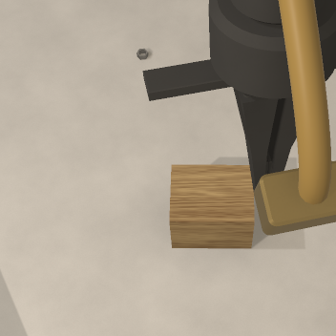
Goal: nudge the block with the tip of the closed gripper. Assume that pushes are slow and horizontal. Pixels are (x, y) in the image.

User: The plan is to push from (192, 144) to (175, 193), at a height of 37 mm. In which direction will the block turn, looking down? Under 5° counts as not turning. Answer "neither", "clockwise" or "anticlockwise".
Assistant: anticlockwise
